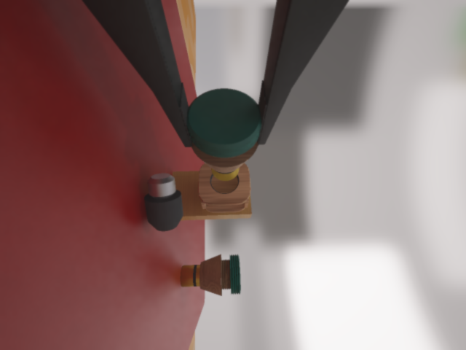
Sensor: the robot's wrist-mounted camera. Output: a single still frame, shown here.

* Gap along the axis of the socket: 12.4 mm
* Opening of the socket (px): (224, 180)
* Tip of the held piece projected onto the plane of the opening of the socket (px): (225, 175)

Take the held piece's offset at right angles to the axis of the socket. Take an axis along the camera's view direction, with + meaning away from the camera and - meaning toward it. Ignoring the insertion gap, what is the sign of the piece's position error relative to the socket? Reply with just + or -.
+

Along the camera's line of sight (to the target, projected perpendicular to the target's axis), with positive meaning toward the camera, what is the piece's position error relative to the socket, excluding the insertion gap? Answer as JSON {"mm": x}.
{"mm": -5.3}
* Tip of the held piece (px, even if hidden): (225, 168)

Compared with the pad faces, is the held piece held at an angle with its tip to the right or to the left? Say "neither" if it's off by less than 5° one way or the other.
neither
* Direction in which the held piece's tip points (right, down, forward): [-0.02, 0.43, 0.90]
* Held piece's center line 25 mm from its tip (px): (224, 153)
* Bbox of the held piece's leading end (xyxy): [212, 157, 238, 180]
